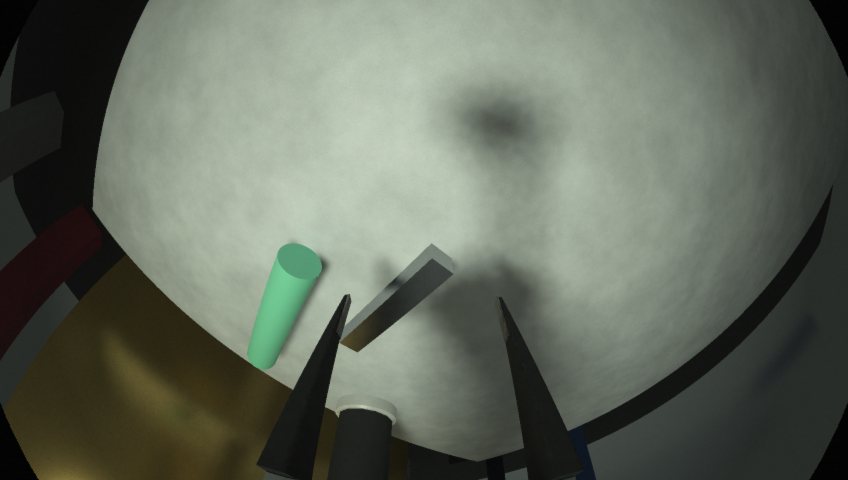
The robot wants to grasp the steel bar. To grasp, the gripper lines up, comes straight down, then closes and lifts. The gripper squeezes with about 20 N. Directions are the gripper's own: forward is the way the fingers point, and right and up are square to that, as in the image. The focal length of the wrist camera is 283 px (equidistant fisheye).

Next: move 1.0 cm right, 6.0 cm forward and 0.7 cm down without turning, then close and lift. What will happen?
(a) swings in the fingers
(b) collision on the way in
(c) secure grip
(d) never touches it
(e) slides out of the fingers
e

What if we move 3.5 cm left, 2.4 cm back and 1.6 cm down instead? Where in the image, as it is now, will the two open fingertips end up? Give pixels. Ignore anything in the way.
(289, 341) and (432, 351)

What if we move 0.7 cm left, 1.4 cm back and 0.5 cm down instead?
(334, 320) and (485, 324)
